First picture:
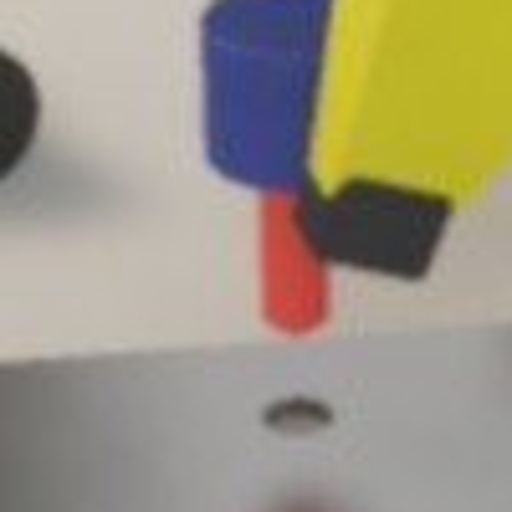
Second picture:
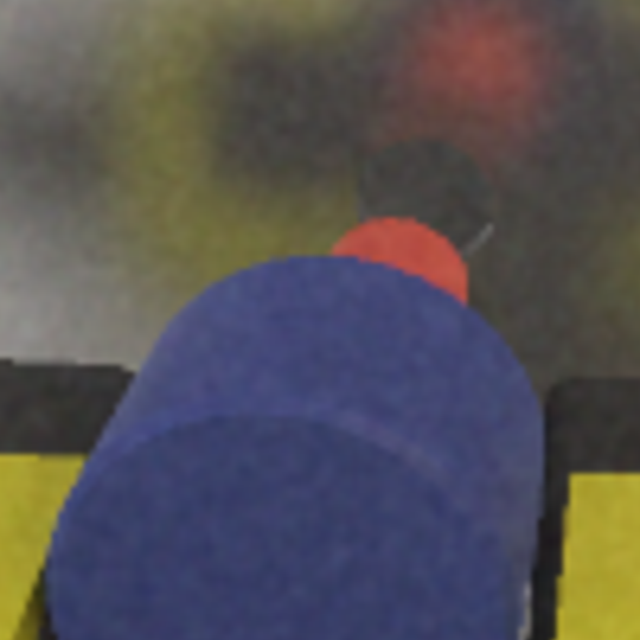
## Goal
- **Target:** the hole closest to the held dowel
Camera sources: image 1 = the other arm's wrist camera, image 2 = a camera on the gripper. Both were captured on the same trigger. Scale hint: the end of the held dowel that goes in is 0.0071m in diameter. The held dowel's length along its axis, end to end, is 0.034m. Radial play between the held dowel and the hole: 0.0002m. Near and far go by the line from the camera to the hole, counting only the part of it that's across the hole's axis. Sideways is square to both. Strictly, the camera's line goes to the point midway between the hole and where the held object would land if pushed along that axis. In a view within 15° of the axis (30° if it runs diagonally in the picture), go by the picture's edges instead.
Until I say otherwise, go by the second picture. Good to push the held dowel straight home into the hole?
Yes. It's lined up and straight, so slide it straight in.
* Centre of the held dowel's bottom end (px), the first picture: [296, 322]
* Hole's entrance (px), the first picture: [298, 416]
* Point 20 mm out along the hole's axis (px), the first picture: [294, 244]
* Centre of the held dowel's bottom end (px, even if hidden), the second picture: [398, 279]
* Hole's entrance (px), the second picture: [424, 204]
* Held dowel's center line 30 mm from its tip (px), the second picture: [294, 571]
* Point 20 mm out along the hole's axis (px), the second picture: [371, 351]
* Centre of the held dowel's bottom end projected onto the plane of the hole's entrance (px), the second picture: [425, 204]
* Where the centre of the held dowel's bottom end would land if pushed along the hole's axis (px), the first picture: [298, 416]
